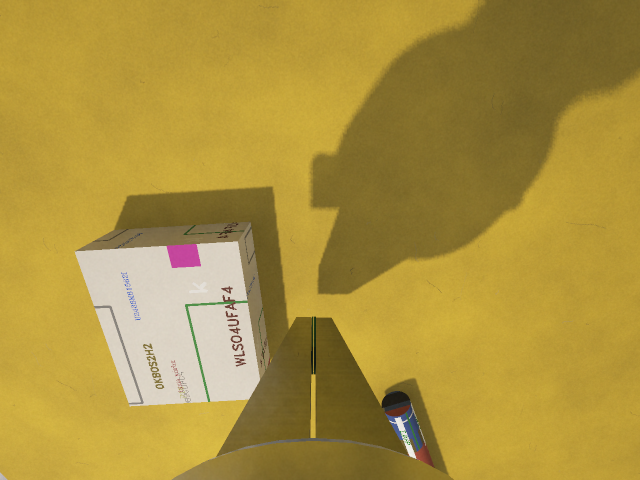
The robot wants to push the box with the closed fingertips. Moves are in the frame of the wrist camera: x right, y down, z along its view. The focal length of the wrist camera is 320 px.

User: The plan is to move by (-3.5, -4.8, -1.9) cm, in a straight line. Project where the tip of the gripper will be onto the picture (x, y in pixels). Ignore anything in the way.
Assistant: (221, 217)

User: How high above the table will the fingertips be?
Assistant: 2.0 cm

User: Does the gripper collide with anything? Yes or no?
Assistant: Yes

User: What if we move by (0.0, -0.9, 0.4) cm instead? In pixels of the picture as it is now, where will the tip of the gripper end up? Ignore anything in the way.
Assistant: (313, 306)
